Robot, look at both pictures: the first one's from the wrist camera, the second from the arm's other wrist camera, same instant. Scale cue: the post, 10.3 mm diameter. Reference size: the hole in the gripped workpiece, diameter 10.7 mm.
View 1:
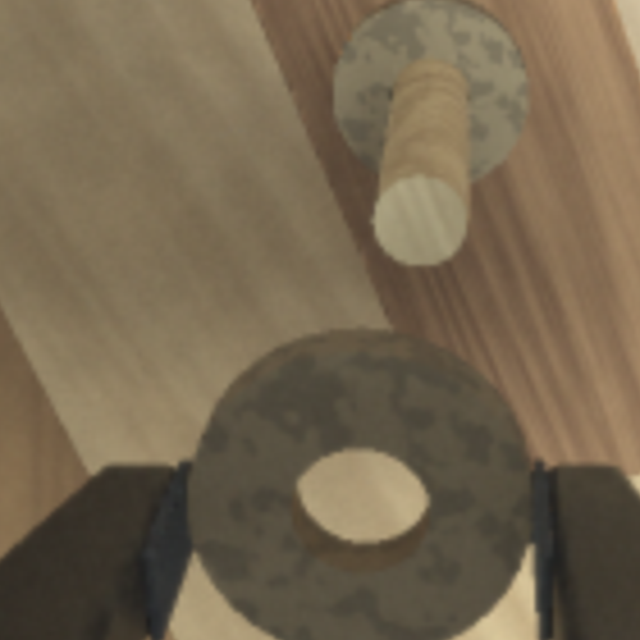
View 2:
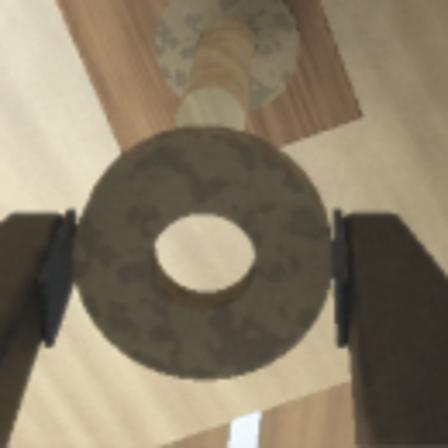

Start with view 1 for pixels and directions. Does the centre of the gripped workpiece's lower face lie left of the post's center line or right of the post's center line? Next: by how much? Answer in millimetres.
left, 2.7 mm
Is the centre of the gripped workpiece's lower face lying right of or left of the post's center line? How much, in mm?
left, 2.7 mm
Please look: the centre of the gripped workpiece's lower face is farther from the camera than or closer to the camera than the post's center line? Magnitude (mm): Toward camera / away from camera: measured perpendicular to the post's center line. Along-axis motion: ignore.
farther, 2.5 mm
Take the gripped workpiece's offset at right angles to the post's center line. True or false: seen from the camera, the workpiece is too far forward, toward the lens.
False
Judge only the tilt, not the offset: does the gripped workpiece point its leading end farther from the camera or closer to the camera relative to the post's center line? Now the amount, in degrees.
farther, 0.8°
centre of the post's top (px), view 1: (420, 221)
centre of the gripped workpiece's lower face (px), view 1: (364, 482)
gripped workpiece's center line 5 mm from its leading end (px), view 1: (360, 511)
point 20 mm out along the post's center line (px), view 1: (415, 286)
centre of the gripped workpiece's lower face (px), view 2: (205, 244)
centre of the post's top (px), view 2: (210, 121)
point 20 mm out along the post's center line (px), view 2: (202, 159)
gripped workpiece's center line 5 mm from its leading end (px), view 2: (203, 262)
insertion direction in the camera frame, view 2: [-0.02, -0.29, 0.96]
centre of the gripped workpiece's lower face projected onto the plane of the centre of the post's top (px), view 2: (230, 106)
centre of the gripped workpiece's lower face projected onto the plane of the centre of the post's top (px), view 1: (394, 240)
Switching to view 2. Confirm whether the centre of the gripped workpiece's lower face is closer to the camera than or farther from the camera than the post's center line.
closer
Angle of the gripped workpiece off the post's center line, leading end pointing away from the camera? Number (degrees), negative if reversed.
-0.7
